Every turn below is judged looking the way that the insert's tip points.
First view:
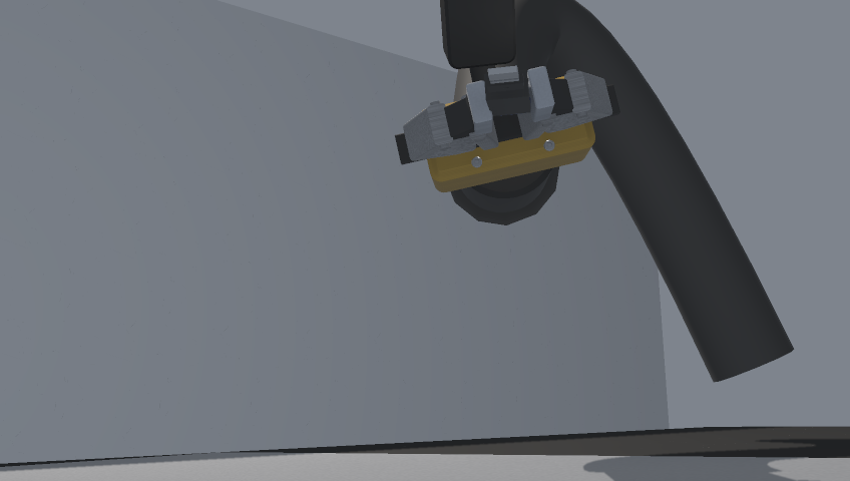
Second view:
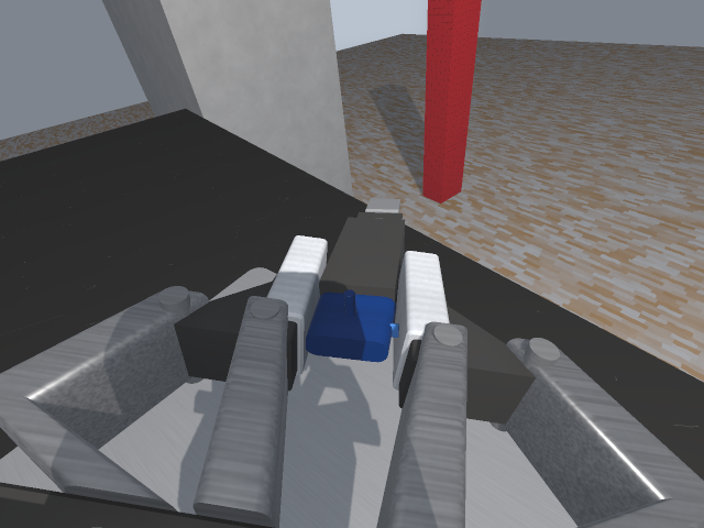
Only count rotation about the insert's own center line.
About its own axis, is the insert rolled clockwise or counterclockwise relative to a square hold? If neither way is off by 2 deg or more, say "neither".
counterclockwise
